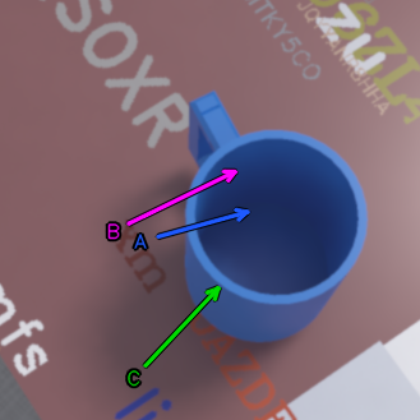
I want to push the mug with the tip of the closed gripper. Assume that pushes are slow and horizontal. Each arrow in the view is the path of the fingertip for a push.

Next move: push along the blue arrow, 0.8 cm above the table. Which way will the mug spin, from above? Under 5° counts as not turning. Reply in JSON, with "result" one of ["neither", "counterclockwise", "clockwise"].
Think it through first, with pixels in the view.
The push goes from [158, 236] to [247, 212].
In the view, it goes mostly right.
The center of mass is at [259, 235]. Projected to the push's height, it's at [254, 253].
The push's line passes above the center of mass.
Pushing right, above the center of mass, turns it clockwise.
Answer: {"result": "clockwise"}
